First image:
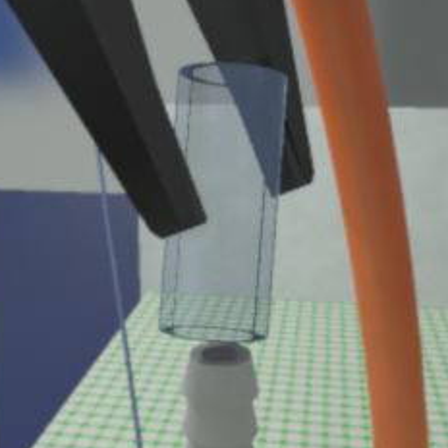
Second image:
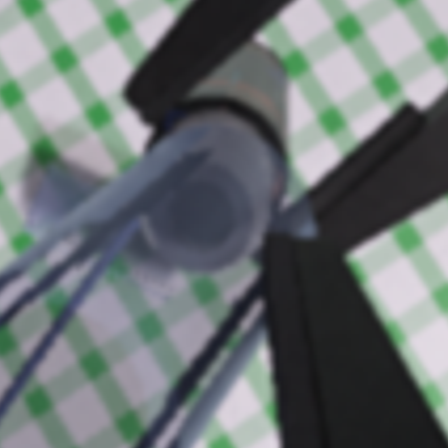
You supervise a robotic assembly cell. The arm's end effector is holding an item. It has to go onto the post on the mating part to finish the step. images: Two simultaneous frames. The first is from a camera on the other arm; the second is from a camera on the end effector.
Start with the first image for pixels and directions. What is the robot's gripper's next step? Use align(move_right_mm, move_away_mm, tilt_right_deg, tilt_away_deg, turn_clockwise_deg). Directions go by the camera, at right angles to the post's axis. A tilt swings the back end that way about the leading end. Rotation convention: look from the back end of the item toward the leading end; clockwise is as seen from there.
align(1.4, 1.7, -4, -14, 0)
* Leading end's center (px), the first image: (213, 333)
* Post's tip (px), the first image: (220, 353)
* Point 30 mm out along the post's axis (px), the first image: (221, 187)
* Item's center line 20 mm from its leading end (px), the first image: (221, 219)
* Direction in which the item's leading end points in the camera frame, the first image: [-0.08, 1.00, -0.03]
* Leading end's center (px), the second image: (219, 223)
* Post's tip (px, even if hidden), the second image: (200, 216)
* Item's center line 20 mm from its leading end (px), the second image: (159, 289)
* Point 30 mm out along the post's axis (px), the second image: (180, 281)
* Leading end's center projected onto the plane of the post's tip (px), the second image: (221, 215)
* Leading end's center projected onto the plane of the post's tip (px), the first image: (213, 357)
